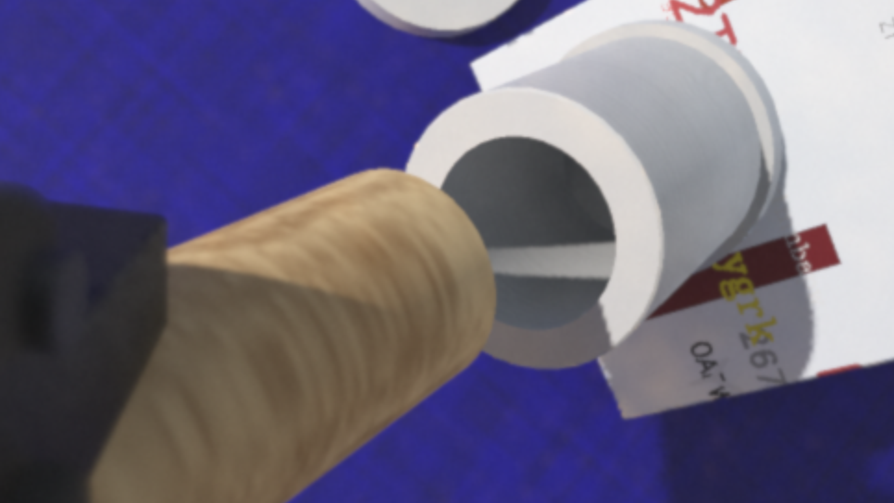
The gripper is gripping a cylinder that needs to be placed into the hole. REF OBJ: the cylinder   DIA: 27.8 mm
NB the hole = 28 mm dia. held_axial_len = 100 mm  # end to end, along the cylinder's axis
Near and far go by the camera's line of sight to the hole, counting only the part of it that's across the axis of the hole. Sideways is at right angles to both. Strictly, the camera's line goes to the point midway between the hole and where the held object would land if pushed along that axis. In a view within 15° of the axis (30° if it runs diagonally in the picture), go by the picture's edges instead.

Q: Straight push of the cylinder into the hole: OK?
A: No. Shift the cylinder 0.0038 m down in the image and 0.0038 m towards the camera. Then push it straight in.
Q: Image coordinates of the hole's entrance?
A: [521, 236]
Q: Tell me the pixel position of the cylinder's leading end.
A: [406, 274]
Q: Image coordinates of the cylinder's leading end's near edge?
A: [472, 232]
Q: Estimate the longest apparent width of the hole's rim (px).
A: 201 px
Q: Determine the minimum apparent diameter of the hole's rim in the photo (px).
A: 173 px
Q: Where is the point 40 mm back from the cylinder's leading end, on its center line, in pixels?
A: [183, 401]
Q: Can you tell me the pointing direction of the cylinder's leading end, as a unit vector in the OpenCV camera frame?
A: [0.55, -0.38, 0.74]
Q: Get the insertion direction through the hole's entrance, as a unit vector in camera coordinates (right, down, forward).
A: [0.54, -0.40, 0.74]
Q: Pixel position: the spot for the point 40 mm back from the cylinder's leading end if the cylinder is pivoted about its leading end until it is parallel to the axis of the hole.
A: [186, 407]
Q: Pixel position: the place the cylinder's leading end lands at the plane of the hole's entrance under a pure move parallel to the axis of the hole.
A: [487, 226]
